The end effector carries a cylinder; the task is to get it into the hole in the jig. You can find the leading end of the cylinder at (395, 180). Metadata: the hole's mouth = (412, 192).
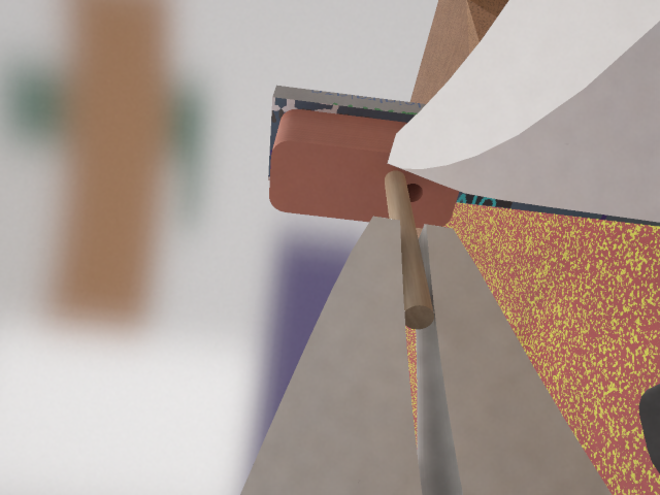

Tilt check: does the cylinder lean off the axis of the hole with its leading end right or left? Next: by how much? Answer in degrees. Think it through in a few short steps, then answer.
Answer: Leading end at (395, 180)
50 mm back along its center line: (414, 294)
If it were straight, that would be at (411, 305)
The difference has a component of 4.5 px right
At about 5.16 px/mm, that's 4.5 / 5.16 = 0.9 mm
Its rear end leans asin(0.9 / 50) = 1° that way, so its leading end points left
Answer: 1 deg left
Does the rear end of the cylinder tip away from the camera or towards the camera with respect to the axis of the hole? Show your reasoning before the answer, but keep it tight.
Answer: If it were straight, the cylinder would be seen about 30° from end-on
It's seen about 27° from end-on
Its rear end leans 30 - 27 = 3° towards the camera, so its leading end points away from the camera
Answer: towards
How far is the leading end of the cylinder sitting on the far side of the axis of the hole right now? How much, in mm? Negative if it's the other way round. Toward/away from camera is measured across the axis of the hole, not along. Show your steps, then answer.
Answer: Leading end at (395, 180), hole at (412, 192)
Gap along the axis ≈ 0.3 mm
Pushed straight in, it lands at (394, 179)
Its miss has a component of 15.9 px towards the camera
Scale that way ≈ 3.13 px/mm
Offset = 15.9 / 3.13 = 5.1 mm
Answer: -5.1
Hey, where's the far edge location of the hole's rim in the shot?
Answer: (413, 202)
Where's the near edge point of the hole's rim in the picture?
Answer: (410, 183)
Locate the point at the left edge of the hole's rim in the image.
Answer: (401, 194)
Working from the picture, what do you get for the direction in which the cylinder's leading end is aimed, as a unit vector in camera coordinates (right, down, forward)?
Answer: [0.03, -0.55, 0.83]
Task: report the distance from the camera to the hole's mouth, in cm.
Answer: 14.9 cm
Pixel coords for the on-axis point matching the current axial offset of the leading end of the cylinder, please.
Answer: (412, 193)
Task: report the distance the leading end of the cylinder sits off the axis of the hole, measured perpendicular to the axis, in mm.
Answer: 6.5
